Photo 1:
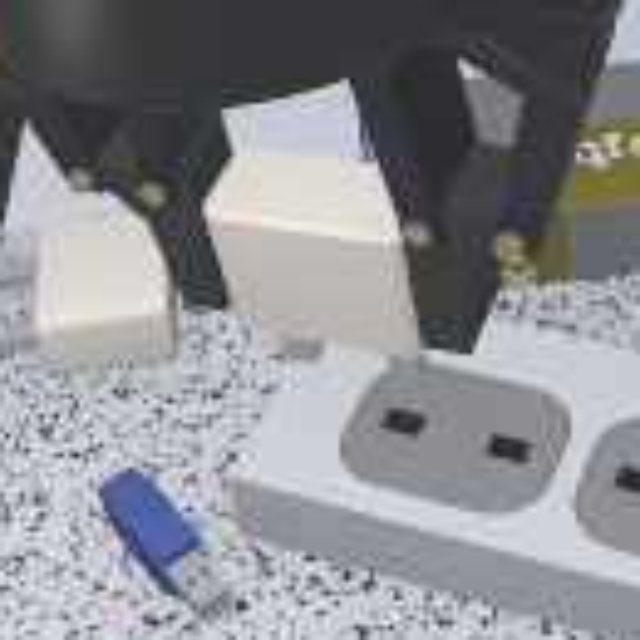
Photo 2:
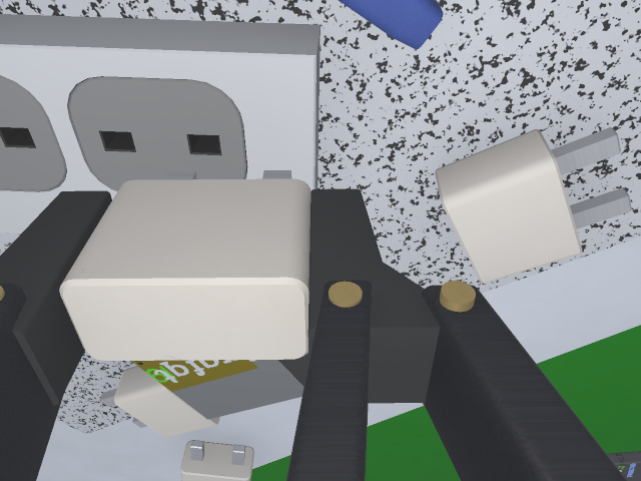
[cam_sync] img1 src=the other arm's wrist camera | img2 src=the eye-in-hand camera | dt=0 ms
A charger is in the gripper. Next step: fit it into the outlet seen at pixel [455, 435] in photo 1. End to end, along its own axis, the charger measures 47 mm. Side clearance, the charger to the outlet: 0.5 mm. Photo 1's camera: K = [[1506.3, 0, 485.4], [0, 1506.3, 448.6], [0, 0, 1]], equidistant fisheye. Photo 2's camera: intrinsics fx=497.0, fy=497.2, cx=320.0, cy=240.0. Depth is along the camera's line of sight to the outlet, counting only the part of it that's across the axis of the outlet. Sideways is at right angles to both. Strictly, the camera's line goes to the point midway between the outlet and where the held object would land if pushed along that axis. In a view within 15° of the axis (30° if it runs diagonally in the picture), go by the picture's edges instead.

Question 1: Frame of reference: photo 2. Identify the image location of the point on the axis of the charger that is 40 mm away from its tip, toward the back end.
(198, 296)
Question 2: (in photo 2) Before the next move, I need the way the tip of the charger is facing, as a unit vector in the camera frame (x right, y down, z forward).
[0.00, -0.60, 0.80]
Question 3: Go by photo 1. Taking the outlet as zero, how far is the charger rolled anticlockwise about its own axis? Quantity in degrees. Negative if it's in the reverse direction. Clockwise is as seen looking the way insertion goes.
1
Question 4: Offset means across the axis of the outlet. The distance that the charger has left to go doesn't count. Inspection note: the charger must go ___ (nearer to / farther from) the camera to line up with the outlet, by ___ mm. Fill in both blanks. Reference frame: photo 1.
Nearer to, 9 mm
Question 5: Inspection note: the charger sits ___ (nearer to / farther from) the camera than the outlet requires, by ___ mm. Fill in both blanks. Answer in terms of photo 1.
Farther from, 9 mm
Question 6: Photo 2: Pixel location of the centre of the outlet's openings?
(161, 143)
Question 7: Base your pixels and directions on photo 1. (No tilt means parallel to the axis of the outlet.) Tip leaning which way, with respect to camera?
Away from the camera.
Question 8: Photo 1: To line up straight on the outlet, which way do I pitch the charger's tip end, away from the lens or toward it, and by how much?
Toward the lens, 4°
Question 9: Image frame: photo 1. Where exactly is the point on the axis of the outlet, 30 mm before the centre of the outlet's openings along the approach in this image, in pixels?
(450, 325)
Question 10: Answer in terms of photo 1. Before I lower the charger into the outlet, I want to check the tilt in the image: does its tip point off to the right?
Yes
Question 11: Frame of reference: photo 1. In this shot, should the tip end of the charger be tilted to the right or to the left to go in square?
It should be tilted to the left.
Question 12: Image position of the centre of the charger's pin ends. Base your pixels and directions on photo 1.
(357, 365)
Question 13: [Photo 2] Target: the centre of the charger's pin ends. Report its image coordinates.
(231, 177)
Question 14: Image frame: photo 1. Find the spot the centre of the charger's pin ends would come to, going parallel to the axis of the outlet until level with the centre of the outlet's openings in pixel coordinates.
(362, 409)
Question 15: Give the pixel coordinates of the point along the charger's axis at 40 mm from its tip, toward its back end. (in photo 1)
(321, 217)
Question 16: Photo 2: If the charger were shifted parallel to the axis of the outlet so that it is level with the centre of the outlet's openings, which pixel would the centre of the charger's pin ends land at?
(240, 148)
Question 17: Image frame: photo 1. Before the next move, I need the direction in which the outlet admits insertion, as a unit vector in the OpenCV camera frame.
[0.02, 0.66, 0.75]
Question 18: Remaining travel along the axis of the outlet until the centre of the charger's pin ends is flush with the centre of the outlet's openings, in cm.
1.3 cm
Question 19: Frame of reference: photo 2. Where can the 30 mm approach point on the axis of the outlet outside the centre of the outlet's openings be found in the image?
(120, 219)
